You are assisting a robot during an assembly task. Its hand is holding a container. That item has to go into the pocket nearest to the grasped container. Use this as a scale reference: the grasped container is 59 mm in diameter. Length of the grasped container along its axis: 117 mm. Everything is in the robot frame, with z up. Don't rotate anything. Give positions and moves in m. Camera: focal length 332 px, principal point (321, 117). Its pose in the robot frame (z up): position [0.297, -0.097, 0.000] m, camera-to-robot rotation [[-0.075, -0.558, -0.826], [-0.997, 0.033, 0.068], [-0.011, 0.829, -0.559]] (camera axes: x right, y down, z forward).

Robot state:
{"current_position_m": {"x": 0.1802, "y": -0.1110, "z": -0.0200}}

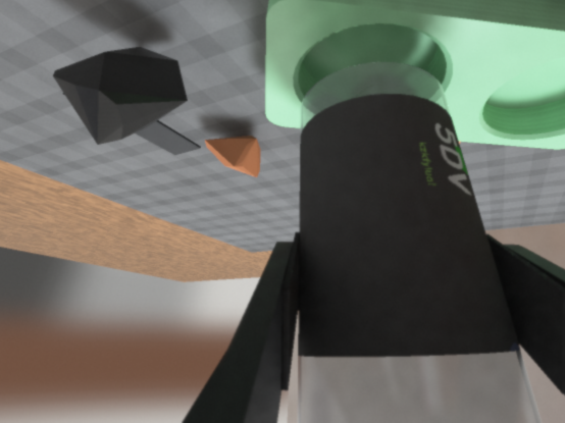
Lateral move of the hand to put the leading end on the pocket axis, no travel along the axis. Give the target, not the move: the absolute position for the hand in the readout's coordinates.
{"x": 0.1878, "y": -0.1112, "z": -0.0200}

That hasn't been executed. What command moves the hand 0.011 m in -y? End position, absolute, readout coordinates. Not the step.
{"x": 0.1802, "y": -0.1220, "z": -0.0200}
